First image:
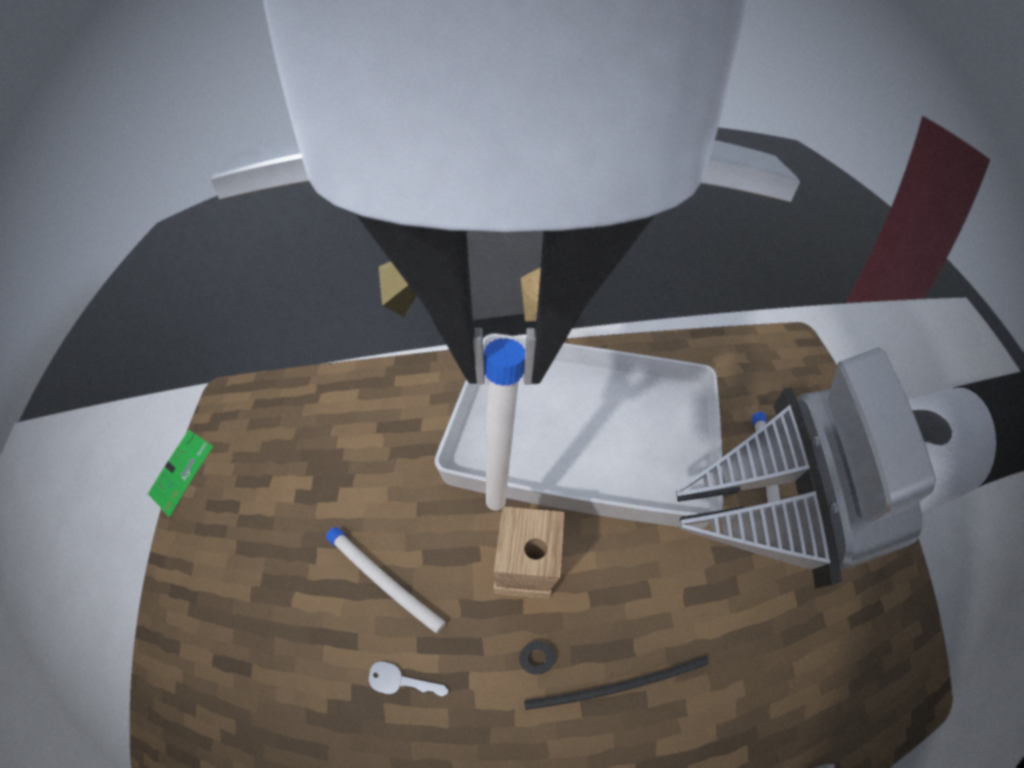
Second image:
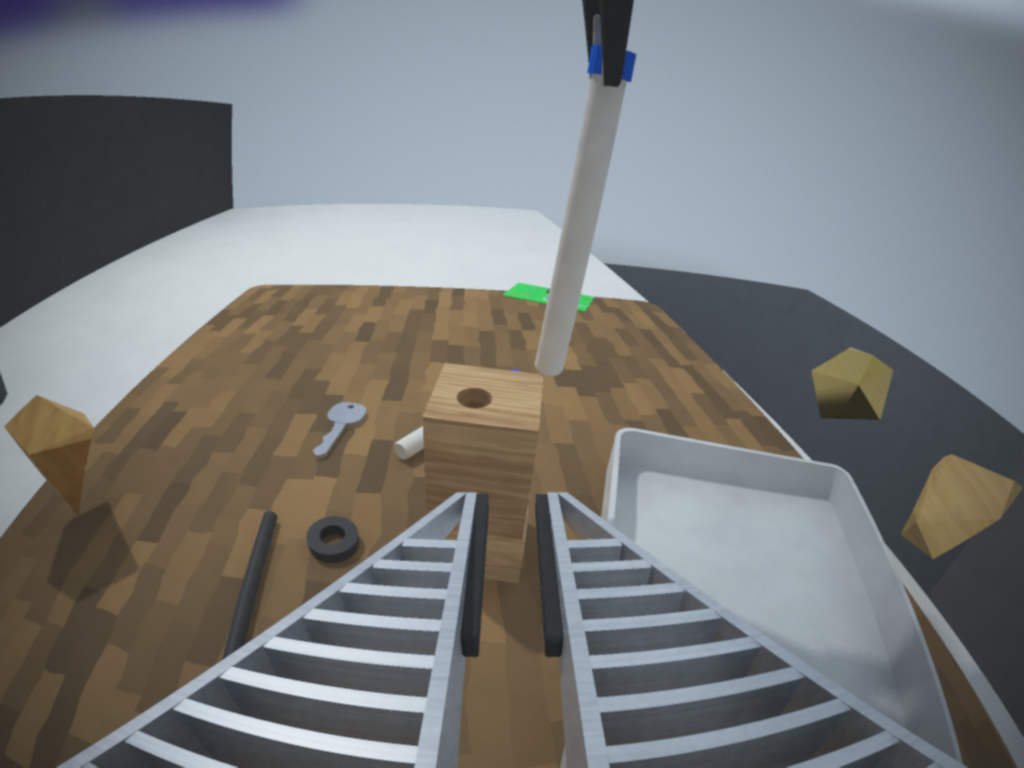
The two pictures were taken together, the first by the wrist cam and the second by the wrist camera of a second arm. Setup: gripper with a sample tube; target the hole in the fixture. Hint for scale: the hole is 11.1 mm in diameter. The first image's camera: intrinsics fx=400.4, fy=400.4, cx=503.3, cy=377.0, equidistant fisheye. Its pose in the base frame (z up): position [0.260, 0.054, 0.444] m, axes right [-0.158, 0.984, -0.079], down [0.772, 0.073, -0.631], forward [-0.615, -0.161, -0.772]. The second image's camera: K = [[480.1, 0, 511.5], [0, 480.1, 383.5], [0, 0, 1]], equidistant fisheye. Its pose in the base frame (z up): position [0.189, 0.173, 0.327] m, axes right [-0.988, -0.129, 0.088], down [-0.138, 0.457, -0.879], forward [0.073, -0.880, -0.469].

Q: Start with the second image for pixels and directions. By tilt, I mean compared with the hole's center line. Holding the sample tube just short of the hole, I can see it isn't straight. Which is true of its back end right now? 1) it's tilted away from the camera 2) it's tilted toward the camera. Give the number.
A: 2

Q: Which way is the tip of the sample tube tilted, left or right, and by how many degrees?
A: Left, 3.7 degrees

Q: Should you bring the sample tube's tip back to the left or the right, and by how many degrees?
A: The right, 3.7°

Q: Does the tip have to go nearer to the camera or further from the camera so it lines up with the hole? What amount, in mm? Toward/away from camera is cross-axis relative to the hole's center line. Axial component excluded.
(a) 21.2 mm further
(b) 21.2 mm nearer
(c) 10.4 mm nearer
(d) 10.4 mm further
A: b

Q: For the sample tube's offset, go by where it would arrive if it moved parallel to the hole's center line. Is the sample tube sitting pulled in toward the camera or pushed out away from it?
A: Pushed out away from the camera, 21.2 mm.
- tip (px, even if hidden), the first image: (495, 502)
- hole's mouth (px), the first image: (535, 548)
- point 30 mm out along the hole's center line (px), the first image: (540, 531)
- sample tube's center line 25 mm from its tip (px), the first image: (497, 479)
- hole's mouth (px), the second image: (474, 397)
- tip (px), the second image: (548, 368)
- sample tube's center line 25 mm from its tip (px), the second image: (562, 303)
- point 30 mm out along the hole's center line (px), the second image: (478, 308)
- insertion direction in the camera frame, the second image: [-0.08, 0.84, 0.54]
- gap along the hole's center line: 0.5 mm
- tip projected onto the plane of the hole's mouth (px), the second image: (548, 369)
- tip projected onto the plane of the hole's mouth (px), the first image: (495, 502)

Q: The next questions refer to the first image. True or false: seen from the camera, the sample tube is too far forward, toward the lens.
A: False

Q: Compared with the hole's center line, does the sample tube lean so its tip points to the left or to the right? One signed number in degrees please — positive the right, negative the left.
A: -2.0

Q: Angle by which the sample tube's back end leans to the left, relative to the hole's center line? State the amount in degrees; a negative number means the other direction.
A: -2.0

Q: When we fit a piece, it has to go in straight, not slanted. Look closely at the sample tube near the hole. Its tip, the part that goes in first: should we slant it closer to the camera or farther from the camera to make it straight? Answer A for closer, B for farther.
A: B

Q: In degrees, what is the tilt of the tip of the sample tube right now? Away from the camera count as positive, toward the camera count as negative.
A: -3.8°
